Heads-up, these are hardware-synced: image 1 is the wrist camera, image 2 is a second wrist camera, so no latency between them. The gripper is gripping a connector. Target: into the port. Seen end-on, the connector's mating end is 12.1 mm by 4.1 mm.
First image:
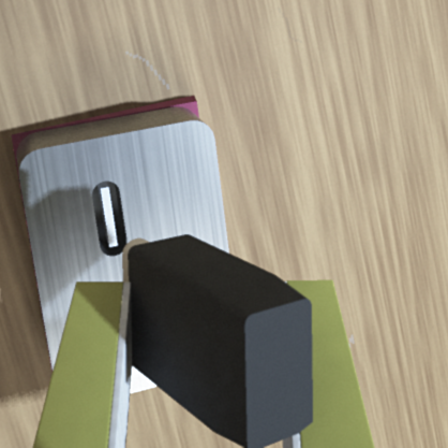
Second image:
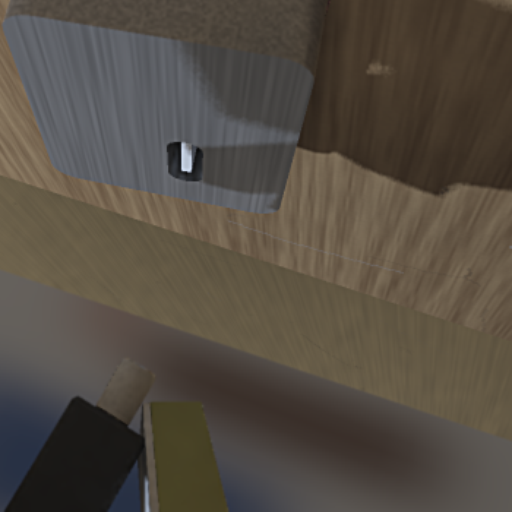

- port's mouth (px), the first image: (109, 218)
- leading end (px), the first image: (136, 284)
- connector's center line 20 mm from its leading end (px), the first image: (221, 337)
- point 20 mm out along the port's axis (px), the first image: (129, 267)
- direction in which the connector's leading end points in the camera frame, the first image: [-0.56, -0.07, 0.82]
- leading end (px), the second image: (138, 369)
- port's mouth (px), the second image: (185, 162)
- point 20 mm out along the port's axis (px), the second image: (149, 321)
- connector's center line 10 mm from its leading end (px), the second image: (92, 449)
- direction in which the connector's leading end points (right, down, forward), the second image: [0.52, -0.81, 0.26]
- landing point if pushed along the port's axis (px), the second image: (185, 162)
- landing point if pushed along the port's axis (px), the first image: (109, 218)
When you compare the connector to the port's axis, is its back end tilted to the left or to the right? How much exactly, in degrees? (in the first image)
18° right
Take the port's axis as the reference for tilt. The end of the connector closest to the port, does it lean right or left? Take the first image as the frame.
It leans left.
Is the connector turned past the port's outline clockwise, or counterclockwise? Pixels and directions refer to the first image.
clockwise
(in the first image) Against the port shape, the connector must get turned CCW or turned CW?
CCW
